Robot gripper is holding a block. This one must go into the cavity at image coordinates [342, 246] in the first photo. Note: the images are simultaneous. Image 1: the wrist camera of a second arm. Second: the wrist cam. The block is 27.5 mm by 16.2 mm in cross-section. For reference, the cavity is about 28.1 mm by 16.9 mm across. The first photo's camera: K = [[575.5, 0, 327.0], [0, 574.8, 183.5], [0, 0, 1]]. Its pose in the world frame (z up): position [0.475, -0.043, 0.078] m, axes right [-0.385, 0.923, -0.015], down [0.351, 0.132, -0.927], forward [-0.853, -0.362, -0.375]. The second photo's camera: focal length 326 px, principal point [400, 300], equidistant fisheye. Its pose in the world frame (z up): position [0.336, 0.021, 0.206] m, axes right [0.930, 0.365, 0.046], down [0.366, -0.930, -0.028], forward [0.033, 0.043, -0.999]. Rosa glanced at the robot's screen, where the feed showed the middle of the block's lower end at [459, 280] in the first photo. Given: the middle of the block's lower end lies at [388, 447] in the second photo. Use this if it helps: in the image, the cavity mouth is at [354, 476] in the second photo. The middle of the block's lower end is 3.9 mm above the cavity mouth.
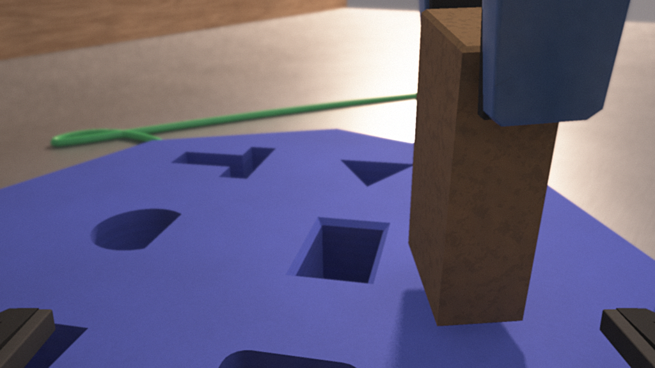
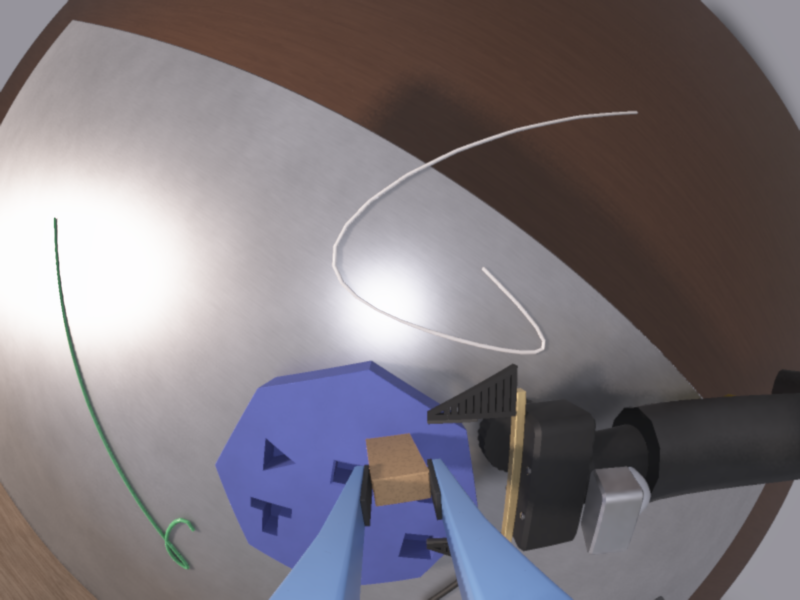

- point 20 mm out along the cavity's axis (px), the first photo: [341, 171]
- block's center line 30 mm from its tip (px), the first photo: [474, 150]
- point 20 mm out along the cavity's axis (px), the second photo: [352, 492]
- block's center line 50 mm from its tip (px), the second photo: [401, 487]
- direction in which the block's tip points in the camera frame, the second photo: [-0.15, 0.03, 0.99]
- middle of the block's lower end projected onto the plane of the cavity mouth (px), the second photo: [388, 444]
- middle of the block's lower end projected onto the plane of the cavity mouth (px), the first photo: [458, 296]
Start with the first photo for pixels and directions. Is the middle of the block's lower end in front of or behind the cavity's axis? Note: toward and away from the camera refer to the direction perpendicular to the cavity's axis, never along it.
in front
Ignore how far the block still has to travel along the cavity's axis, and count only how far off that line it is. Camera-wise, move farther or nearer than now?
Farther
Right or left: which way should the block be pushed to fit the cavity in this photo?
It should be pushed to the left.
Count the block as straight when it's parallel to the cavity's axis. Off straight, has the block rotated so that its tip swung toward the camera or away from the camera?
Away from the camera
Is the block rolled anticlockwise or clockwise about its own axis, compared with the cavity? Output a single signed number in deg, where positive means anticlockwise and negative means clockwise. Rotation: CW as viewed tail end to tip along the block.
17
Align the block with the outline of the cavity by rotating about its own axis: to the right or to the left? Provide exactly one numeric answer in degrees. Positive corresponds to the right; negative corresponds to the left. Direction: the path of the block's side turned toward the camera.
-17
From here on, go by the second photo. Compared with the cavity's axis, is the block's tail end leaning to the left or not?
no
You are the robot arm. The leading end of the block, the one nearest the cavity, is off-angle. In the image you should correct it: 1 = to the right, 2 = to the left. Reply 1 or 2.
1
